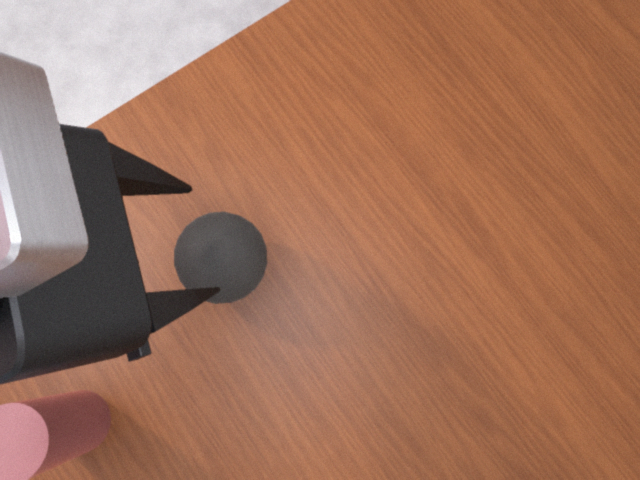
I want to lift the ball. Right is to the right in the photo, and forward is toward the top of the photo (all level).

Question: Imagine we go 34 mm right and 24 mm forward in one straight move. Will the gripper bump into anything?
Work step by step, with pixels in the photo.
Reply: Path of the gripper's tip: [203, 239] to [261, 201]
Height above the table: 75 mm to 75 mm
Nothing is in the way.
Answer: No
